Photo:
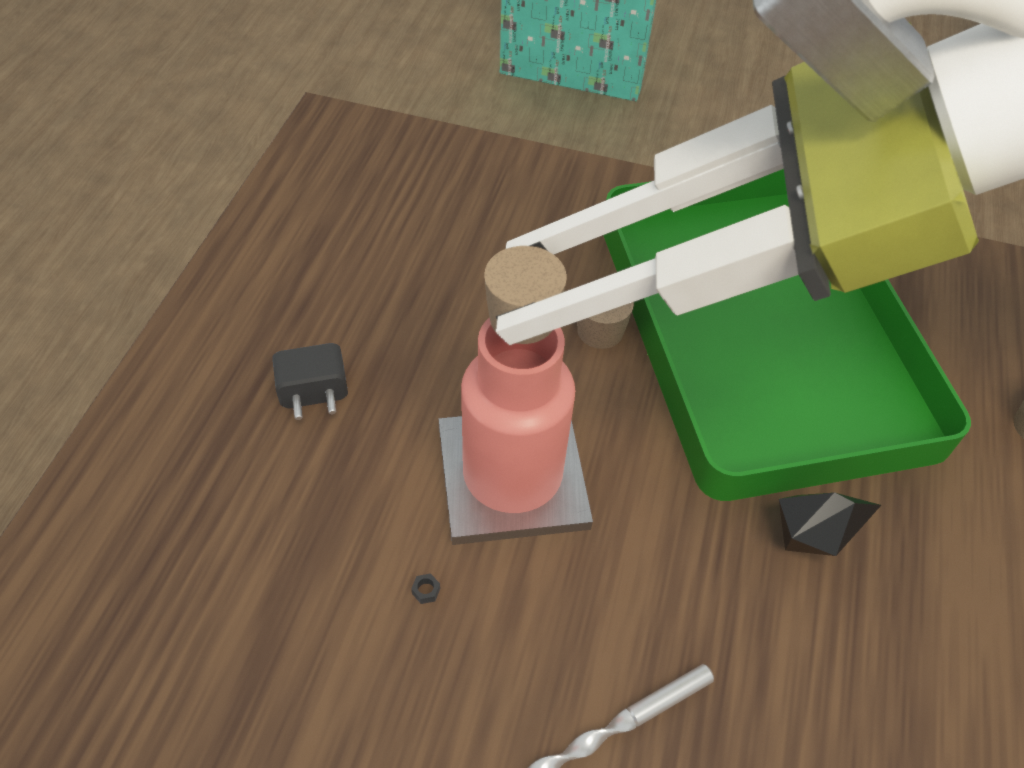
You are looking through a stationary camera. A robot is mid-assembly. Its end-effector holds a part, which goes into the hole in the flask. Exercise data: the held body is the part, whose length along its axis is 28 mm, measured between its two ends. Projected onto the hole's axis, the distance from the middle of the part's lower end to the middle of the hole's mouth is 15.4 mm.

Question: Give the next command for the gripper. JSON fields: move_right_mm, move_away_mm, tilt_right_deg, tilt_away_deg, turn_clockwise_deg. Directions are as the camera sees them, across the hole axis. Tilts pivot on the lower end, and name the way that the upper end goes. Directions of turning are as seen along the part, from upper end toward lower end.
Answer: {"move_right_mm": 0.0, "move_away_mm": 0.0, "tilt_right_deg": 0, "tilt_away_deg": 0, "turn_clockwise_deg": 0}
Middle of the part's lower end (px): (522, 318)
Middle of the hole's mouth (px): (521, 340)
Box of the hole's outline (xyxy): [484, 312, 557, 369]
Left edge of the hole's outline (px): (485, 337)
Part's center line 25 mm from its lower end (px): (525, 279)
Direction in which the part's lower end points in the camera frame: [-0.03, 0.59, 0.81]
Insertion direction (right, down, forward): [-0.03, 0.59, 0.81]
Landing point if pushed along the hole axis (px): (521, 340)
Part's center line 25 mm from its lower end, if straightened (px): (525, 279)
